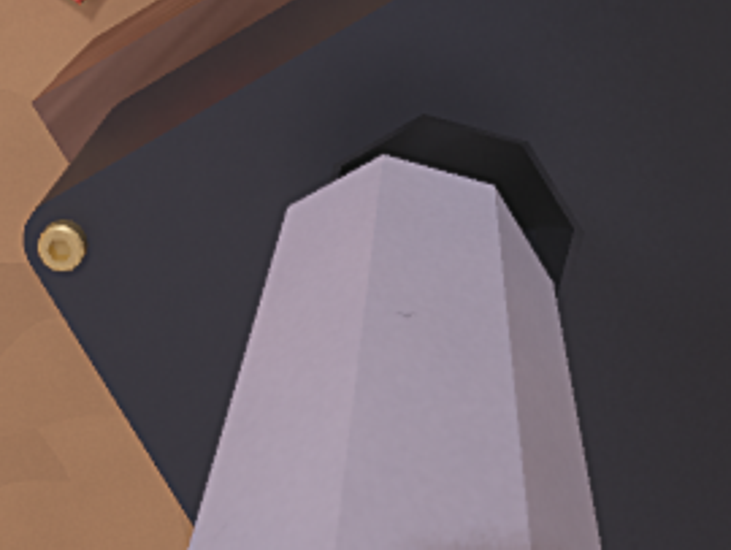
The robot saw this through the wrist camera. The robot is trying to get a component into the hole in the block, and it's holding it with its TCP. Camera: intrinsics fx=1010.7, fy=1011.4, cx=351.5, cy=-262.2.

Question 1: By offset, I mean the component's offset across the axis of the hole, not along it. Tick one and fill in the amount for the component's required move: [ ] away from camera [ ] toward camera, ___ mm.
Away from camera, 3.5 mm

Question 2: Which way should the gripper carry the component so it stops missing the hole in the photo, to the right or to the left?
It should carry it to the right.

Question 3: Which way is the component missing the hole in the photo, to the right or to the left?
It's missing it to the left.
